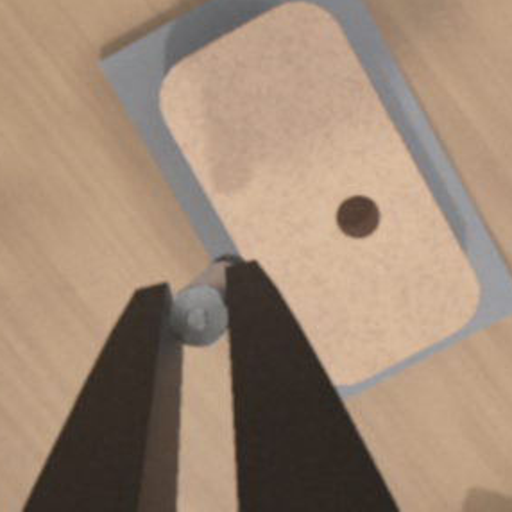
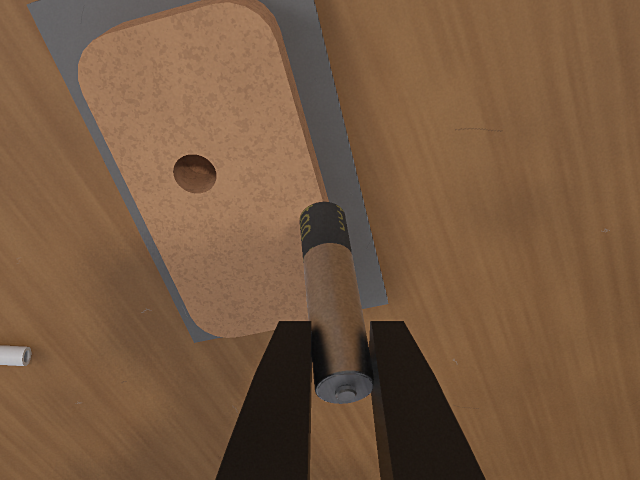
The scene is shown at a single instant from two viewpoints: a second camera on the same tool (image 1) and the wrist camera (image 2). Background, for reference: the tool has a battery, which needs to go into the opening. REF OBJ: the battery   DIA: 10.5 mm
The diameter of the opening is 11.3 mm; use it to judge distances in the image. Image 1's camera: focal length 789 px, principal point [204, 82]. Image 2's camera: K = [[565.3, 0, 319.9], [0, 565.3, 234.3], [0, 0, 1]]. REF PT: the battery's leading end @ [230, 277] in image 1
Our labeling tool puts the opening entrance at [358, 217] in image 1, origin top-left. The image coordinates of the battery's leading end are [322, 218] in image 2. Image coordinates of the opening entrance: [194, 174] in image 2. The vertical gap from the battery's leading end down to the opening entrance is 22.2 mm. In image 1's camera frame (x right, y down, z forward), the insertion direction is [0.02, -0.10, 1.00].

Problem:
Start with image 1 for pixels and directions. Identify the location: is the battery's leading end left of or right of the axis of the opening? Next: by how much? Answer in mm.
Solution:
33.1 mm left
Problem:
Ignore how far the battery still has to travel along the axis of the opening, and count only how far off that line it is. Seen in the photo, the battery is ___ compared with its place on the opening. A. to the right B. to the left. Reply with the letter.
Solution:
B
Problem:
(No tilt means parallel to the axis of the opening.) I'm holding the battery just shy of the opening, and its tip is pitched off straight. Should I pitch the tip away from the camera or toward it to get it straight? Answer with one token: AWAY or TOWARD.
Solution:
TOWARD
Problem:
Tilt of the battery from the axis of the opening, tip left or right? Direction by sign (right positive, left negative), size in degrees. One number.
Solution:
4
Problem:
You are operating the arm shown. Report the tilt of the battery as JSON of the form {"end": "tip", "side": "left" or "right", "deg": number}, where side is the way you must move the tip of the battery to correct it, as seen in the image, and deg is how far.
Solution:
{"end": "tip", "side": "left", "deg": 4}
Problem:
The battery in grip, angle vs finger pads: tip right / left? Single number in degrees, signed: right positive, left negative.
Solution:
5
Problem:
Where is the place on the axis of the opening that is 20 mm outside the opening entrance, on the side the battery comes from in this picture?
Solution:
[373, 240]
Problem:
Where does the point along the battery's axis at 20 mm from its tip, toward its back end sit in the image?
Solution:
[218, 292]
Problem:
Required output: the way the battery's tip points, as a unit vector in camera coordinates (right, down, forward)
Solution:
[0.16, 0.09, 0.98]
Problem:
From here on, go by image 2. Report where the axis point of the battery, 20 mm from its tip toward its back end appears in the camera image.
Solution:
[331, 284]
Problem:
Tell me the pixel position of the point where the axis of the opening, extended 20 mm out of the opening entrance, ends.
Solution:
[178, 211]
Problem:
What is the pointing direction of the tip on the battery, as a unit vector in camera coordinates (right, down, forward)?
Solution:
[-0.09, -0.69, 0.72]
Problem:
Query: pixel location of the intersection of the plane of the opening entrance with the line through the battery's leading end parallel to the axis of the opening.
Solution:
[322, 176]
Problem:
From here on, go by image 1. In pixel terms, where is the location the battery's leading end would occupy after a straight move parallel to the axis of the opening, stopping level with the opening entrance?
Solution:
[229, 247]
